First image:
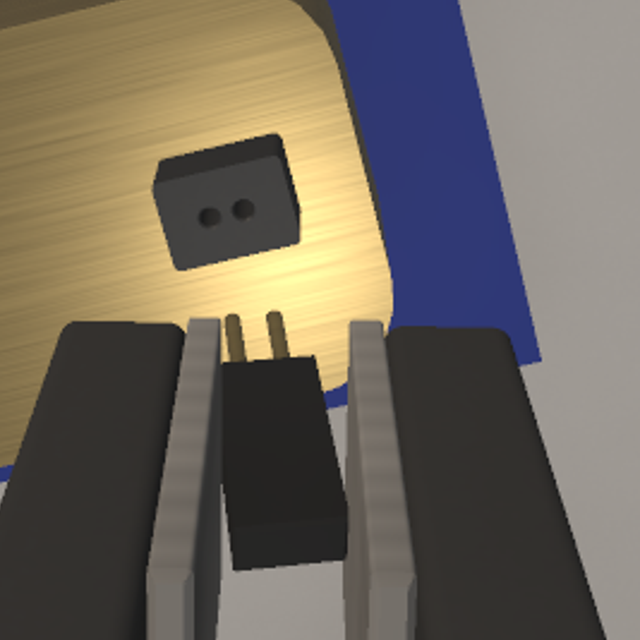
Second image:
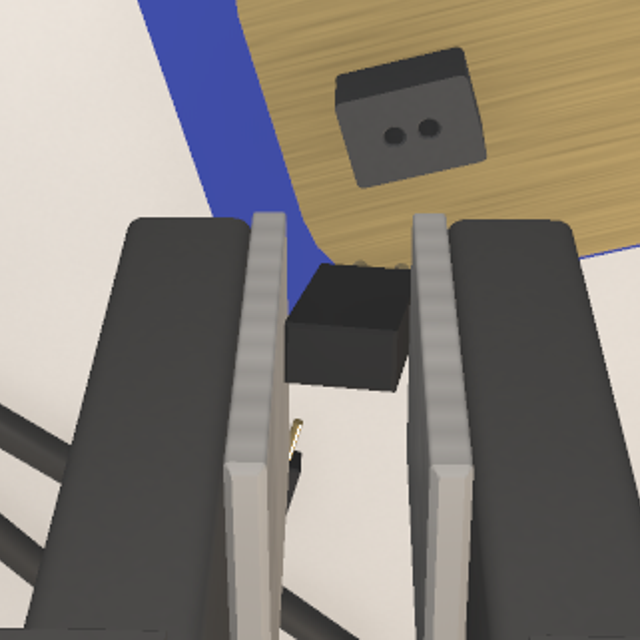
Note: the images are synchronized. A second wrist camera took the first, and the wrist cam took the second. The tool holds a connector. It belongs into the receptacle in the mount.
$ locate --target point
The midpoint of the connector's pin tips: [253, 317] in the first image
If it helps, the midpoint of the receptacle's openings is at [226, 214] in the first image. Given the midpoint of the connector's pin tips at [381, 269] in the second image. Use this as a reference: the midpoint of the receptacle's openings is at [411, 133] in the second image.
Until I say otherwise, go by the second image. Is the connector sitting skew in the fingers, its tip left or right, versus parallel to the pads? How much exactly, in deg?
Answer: 9° right
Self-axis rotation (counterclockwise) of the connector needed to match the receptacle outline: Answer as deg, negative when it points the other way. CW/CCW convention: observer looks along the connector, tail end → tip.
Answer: 15
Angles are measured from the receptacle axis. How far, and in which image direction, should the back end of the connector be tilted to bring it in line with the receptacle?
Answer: 8° to the right
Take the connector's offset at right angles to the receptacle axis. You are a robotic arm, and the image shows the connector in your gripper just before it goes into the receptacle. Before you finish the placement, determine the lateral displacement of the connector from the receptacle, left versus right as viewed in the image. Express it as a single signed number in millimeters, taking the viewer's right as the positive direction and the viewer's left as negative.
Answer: -3.4 mm
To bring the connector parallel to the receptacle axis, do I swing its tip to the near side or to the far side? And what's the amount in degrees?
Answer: 17° to the near side
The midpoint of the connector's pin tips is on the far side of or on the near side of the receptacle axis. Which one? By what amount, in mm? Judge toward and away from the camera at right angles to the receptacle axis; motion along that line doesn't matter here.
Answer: 0.6 mm to the far side
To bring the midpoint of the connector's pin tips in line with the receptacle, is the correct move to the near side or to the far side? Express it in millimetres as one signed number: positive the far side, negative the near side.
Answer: -0.6
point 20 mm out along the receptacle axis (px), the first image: [214, 308]
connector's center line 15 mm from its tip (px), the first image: [277, 463]
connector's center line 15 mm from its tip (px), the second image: [354, 326]
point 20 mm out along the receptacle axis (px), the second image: [419, 241]
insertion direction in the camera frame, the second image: [0.02, -0.42, 0.91]
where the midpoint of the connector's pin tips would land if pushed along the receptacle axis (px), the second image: [377, 140]
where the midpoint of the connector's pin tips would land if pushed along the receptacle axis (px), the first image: [260, 207]
